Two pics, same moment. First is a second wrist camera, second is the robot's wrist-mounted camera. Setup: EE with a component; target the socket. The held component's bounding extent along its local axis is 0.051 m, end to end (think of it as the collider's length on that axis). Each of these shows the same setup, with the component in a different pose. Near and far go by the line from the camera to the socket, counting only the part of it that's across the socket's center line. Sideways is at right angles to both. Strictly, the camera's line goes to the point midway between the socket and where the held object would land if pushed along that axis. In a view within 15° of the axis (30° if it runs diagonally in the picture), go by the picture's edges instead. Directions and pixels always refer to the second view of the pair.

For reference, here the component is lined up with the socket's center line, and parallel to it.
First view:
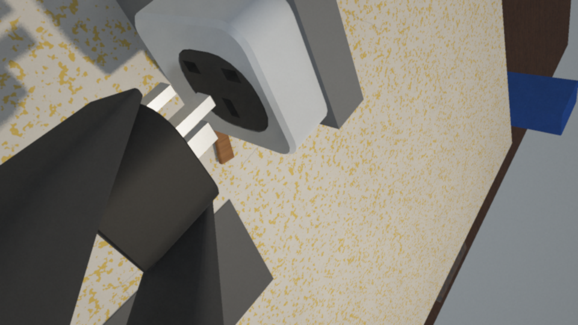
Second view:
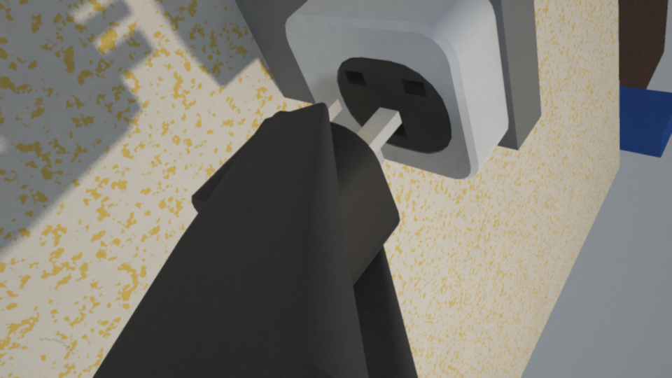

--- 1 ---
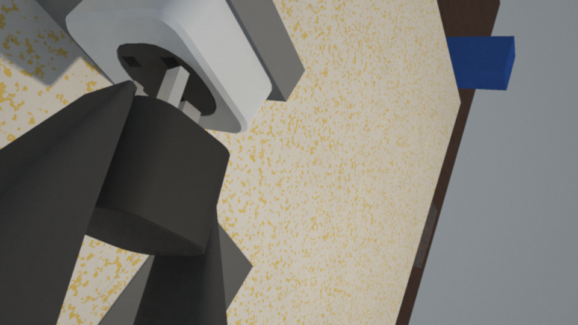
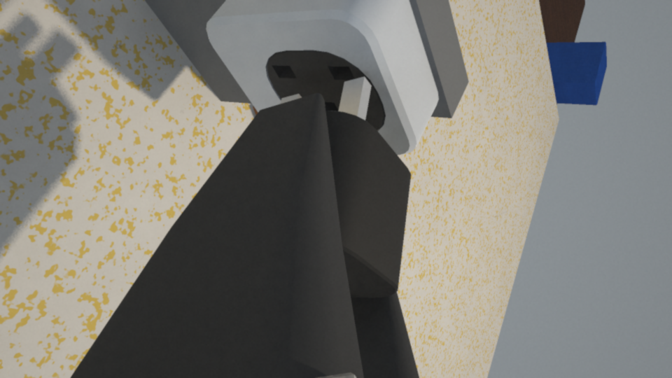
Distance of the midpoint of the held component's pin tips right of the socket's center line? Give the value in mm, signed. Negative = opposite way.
7.0
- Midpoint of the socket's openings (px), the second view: (324, 95)
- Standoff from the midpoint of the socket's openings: 5.7 mm

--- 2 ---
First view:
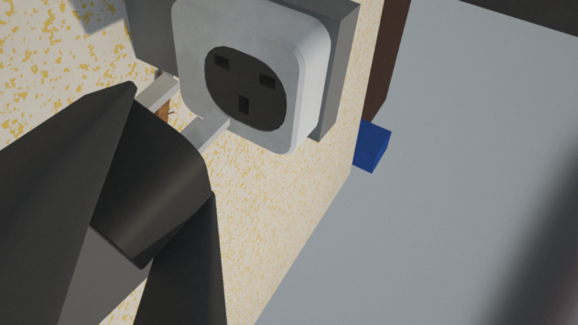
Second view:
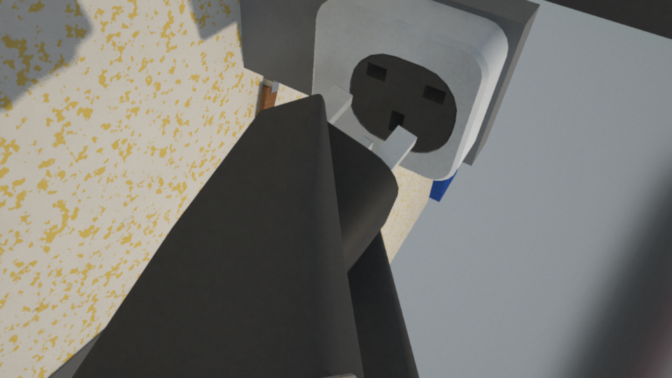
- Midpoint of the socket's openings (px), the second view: (399, 105)
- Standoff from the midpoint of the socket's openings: 30.1 mm

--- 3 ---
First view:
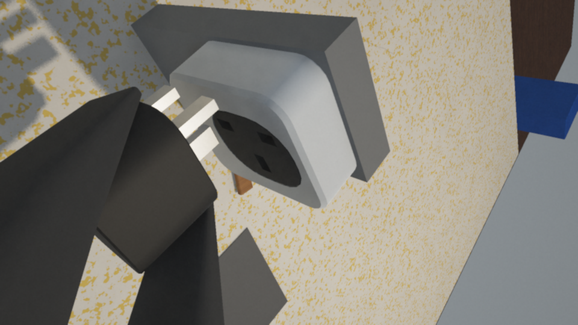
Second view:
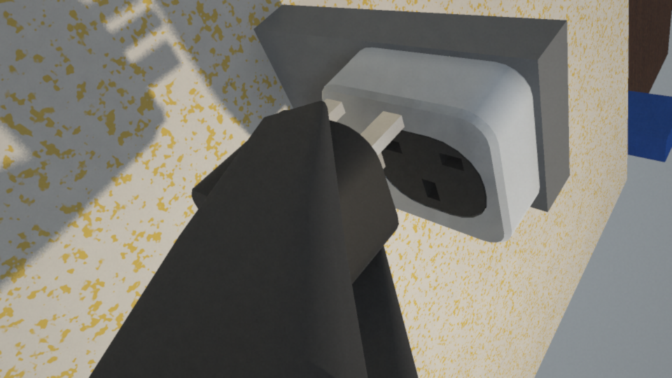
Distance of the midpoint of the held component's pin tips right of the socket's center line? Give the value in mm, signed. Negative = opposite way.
-20.6
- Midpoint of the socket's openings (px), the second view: (426, 174)
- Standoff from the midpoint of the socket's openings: 5.7 mm

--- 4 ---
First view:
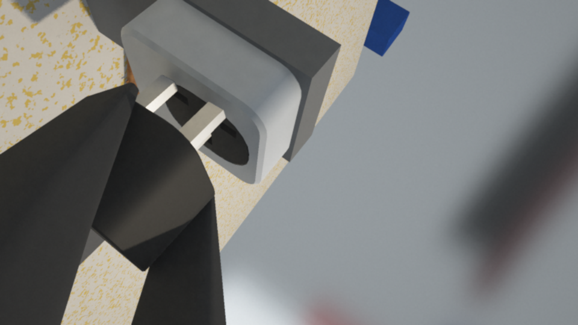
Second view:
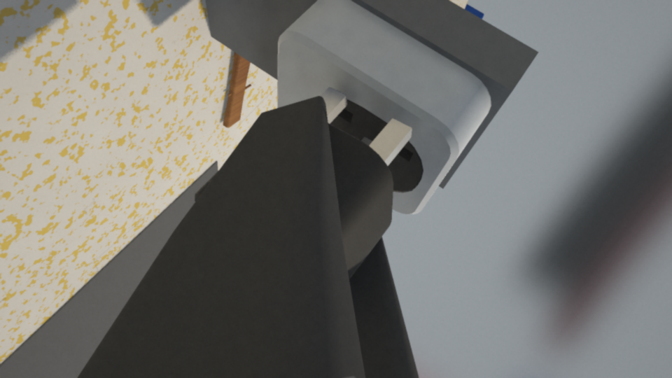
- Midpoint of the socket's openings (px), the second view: (366, 147)
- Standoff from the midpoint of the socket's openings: 1.8 mm

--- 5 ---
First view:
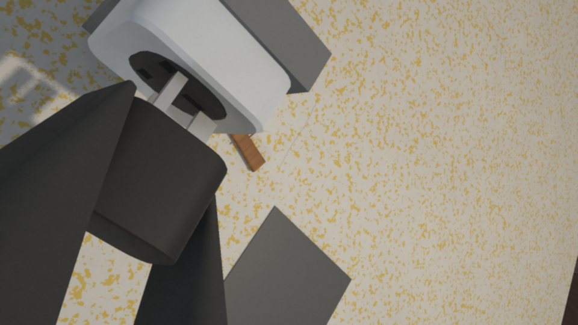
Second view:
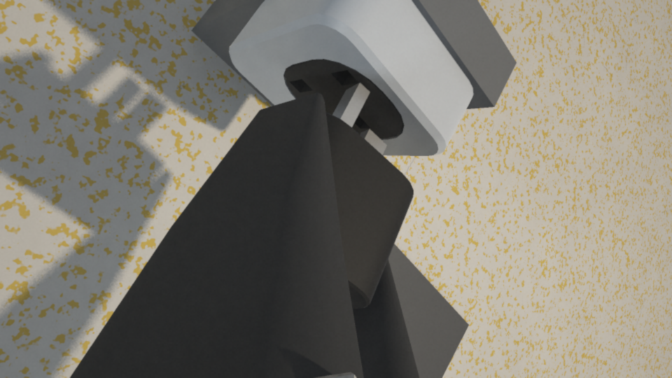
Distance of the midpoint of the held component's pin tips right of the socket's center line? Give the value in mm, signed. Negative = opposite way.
7.2
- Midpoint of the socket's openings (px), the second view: (341, 103)
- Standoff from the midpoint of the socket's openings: 2.7 mm
